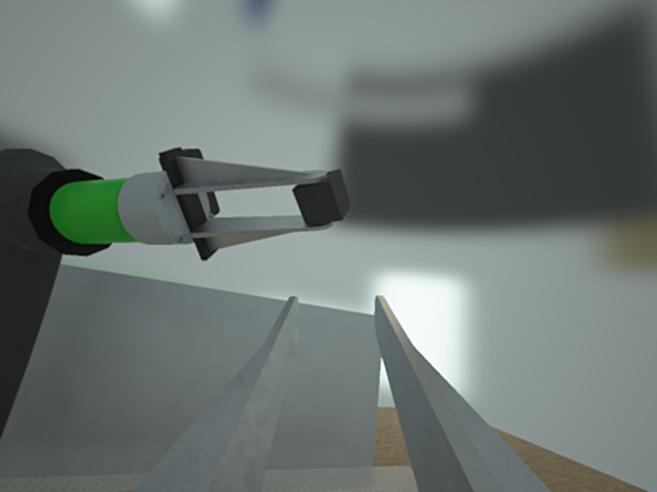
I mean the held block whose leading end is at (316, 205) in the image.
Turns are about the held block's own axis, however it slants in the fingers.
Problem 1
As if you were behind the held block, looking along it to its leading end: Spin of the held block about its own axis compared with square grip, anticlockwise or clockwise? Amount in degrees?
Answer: 9.8° clockwise
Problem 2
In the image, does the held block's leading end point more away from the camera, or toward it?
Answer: toward
